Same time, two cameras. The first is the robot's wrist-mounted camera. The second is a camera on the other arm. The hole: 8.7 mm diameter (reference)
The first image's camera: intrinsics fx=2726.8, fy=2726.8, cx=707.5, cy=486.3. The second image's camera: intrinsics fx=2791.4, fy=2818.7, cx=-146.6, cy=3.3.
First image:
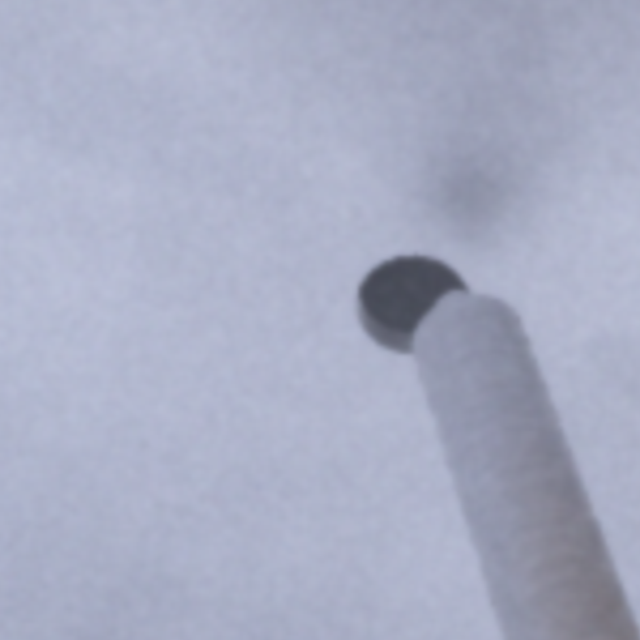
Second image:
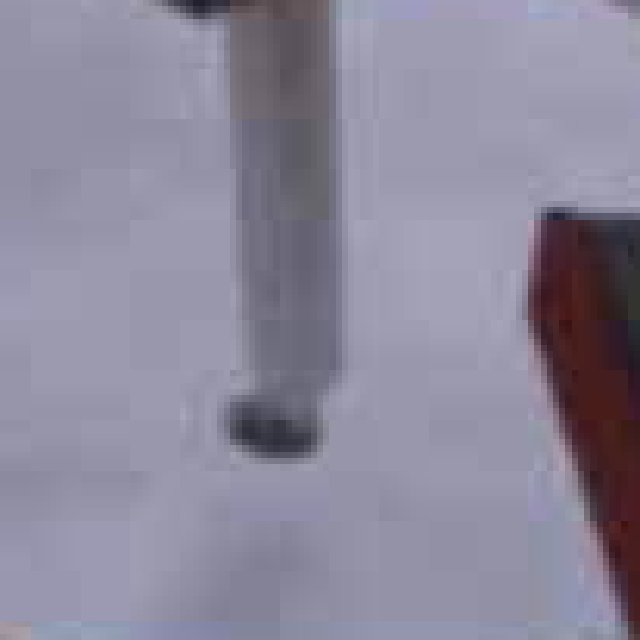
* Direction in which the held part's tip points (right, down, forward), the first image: [-0.26, -0.59, 0.77]
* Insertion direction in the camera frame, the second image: [-0.03, 0.84, 0.55]
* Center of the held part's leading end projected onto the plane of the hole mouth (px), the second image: (288, 465)
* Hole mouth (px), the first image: (413, 305)
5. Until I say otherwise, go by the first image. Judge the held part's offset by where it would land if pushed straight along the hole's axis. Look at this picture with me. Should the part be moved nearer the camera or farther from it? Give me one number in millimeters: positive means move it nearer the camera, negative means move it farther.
-4 mm
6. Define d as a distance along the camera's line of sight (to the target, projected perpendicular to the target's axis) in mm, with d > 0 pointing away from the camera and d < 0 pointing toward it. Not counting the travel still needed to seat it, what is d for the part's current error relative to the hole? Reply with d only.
-4
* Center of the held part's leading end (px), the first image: (456, 306)
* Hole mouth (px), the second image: (274, 424)
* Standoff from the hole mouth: 7 mm
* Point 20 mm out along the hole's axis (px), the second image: (301, 236)
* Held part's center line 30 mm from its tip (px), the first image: (543, 557)
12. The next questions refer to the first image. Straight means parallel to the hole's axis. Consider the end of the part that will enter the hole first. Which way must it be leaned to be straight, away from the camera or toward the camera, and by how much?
Away from the camera, 3°
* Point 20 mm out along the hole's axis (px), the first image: (411, 451)
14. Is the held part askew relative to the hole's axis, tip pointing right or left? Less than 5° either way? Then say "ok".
Left
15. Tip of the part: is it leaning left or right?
Left.
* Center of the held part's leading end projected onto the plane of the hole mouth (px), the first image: (455, 258)
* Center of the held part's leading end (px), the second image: (298, 400)
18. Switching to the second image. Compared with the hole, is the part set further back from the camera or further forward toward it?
Further forward
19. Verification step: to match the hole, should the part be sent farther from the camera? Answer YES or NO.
YES
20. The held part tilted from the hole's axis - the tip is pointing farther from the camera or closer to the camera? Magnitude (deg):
Farther, 7°
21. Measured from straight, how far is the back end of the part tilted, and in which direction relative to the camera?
7°, toward the camera
